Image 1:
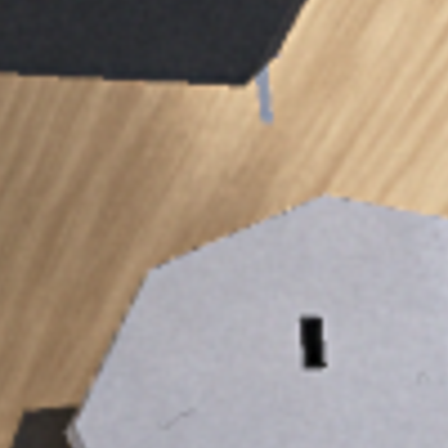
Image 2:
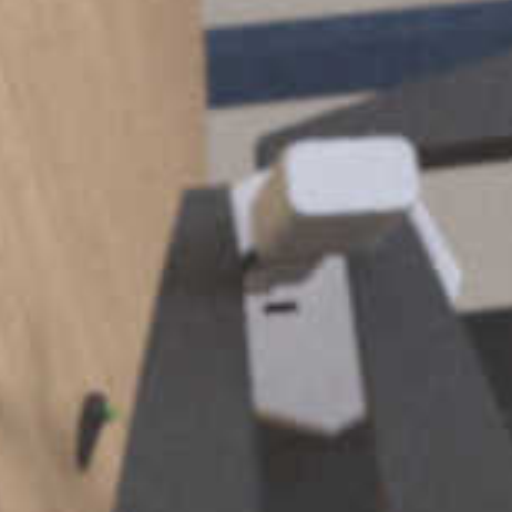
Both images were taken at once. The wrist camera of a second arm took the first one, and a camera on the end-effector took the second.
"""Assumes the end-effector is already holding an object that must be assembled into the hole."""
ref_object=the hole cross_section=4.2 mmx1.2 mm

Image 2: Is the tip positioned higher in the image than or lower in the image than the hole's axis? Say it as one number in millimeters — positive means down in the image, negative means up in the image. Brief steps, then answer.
Tip at (253, 293), hole at (280, 307)
Gap along the axis ≈ 20.5 mm
Pushed straight in, it lands at (261, 318)
Its miss has a component of 10.0 px down in the image
Scale that way ≈ 7.78 px/mm
Offset = 10.0 / 7.78 = 1.3 mm
=> +1.3
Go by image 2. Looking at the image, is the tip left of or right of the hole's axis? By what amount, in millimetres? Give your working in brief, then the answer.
Tip at (253, 293), hole at (280, 307)
Gap along the axis ≈ 20.5 mm
Pushed straight in, it lands at (261, 318)
Its miss has a component of 19.1 px left
Scale that way ≈ 7.88 px/mm
Offset = 19.1 / 7.88 = 2.4 mm
=> Left, 2.4 mm
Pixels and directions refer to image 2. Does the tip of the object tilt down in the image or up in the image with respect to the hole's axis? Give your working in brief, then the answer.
Tip at (253, 293)
30 mm back along its center line: (305, 231)
If it were straight, that would be at (237, 241)
The difference has a component of 11.2 px up in the image
At about 10.86 px/mm, that's 11.2 / 10.86 = 1.0 mm
Its tail end leans asin(1.0 / 30) = 2° that way, so its tip points down in the image
=> Down
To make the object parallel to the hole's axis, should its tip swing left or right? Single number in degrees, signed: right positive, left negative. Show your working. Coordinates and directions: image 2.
Tip at (253, 293)
30 mm back along its center line: (305, 231)
If it were straight, that would be at (237, 241)
The difference has a component of 67.7 px right
At about 11.08 px/mm, that's 67.7 / 11.08 = 6.1 mm
Its tail end leans asin(6.1 / 30) = 12° that way, so its tip points left
=> +12
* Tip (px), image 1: (265, 98)
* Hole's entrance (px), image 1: (312, 342)
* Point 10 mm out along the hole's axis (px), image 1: (300, 245)
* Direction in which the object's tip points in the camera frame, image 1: [0.02, 0.44, 0.90]
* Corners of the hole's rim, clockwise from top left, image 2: (263, 304), (296, 301), (297, 310), (264, 314)
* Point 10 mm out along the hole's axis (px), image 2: (278, 296)
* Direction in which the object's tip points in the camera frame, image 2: [-0.17, 0.30, 0.94]
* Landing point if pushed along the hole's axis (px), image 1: (294, 314)
